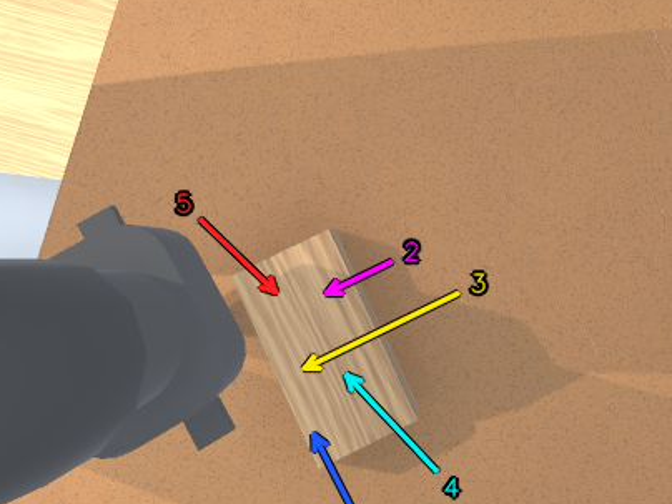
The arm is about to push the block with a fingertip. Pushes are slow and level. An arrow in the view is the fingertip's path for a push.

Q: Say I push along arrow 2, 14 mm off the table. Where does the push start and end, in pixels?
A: From [391, 262] to [327, 293]

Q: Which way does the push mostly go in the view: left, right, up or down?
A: left

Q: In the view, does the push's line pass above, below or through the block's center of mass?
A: Above it

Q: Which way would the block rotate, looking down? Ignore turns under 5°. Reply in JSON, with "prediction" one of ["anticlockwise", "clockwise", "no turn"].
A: {"prediction": "anticlockwise"}
